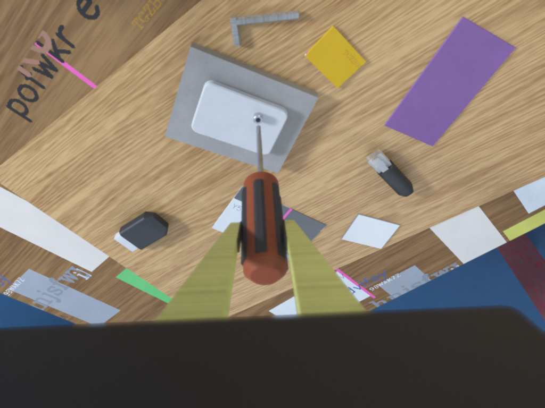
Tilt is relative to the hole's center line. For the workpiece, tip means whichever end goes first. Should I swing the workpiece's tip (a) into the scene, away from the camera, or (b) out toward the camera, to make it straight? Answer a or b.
a
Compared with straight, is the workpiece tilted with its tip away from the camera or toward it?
It's tilted with its tip toward the camera.
